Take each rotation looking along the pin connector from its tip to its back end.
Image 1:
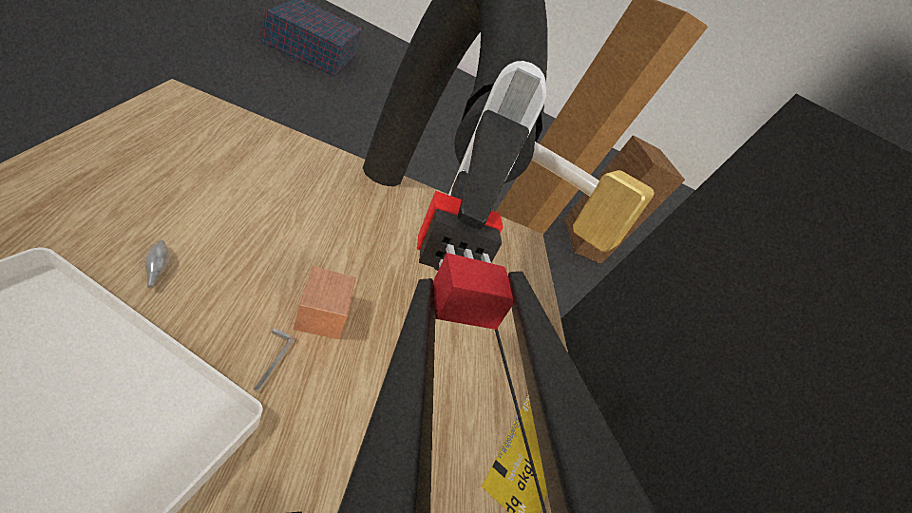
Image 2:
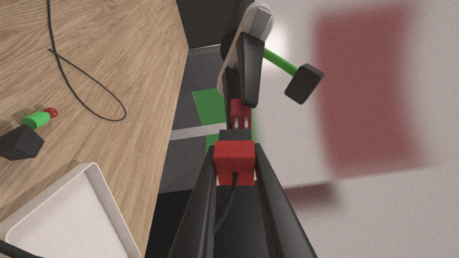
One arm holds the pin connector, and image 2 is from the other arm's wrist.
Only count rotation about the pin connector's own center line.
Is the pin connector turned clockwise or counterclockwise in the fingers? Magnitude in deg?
Counterclockwise, 27°
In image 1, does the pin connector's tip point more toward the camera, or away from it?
Away
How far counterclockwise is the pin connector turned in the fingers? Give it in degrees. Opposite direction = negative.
+27
